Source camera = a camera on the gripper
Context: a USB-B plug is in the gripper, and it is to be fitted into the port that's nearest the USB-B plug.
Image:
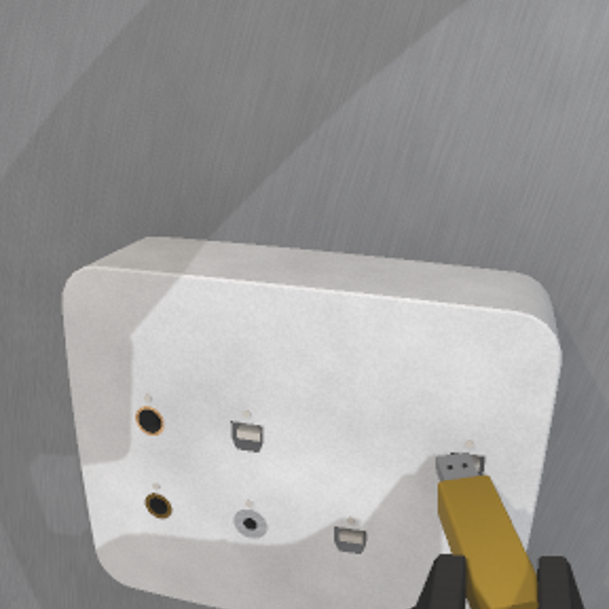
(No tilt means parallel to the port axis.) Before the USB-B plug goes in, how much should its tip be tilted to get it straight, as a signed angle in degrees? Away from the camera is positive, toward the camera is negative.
+2°

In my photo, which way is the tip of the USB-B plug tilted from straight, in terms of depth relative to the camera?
Toward the camera

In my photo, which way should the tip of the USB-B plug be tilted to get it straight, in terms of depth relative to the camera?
Away from the camera

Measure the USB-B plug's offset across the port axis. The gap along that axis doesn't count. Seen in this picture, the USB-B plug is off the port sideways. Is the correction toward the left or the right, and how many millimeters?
Toward the right, 3 mm

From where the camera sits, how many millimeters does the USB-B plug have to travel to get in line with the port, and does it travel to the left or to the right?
3 mm, to the right

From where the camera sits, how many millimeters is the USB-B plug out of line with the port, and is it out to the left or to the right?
3 mm, to the left

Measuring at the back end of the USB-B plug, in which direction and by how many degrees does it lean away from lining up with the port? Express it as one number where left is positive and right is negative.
-17°

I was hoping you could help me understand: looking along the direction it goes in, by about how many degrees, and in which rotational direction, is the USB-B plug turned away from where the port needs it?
7° counterclockwise
